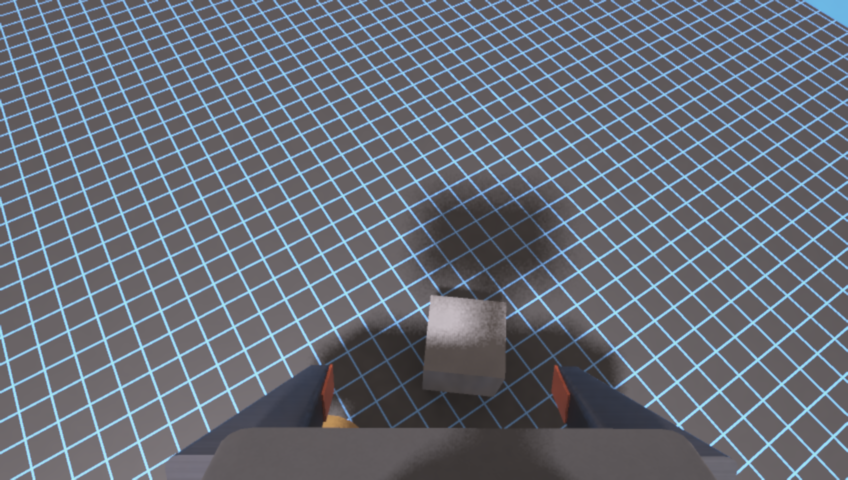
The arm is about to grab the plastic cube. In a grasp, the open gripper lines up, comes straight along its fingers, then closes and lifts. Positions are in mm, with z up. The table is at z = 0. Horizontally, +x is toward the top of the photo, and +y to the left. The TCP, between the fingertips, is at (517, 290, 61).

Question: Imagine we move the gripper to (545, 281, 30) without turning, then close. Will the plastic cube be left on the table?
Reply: No.

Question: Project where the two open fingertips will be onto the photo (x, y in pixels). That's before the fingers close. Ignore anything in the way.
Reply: (373, 326) and (546, 327)

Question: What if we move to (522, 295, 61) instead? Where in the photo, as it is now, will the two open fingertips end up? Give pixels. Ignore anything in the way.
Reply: (320, 361) and (536, 362)

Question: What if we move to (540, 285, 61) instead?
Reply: (354, 308) and (558, 309)

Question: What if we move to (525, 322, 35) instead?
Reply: (259, 375) and (447, 376)

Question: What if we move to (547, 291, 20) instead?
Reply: (351, 331) and (517, 332)
